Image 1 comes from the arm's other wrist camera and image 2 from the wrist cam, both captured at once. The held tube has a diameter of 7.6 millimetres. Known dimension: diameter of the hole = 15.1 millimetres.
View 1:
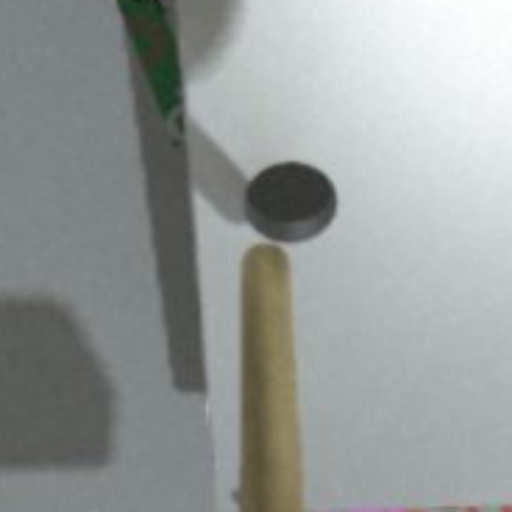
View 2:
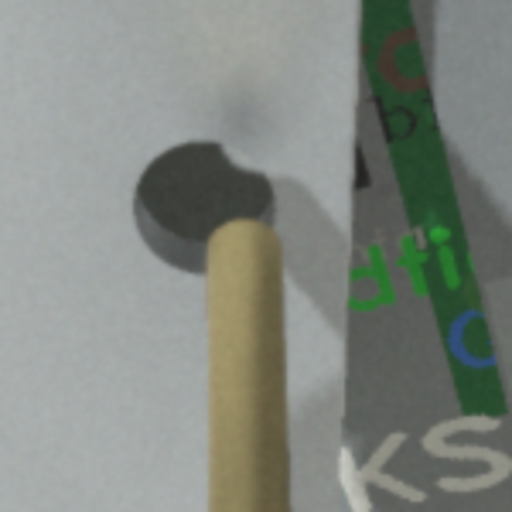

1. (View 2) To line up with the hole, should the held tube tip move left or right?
Left
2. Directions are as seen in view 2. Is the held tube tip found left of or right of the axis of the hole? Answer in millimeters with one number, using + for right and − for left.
4.2
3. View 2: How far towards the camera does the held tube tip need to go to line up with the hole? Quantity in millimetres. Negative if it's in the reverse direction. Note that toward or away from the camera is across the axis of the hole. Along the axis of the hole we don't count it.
-3.3
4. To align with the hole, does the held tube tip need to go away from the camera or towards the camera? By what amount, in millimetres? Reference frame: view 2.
Away, 3.3 mm
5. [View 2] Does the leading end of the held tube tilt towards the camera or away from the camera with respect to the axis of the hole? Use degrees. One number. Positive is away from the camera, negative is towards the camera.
-8
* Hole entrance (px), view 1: (290, 203)
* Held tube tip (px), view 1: (265, 265)
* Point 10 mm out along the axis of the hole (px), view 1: (292, 239)
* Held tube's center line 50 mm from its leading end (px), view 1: (271, 456)
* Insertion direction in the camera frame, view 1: [-0.03, -0.72, 0.69]
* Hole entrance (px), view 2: (204, 210)
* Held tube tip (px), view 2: (245, 251)
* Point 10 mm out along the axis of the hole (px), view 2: (204, 267)
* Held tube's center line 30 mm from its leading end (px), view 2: (248, 486)
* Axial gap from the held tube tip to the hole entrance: 12.1 mm
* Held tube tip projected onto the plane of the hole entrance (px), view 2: (244, 182)
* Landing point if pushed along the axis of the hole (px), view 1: (264, 221)
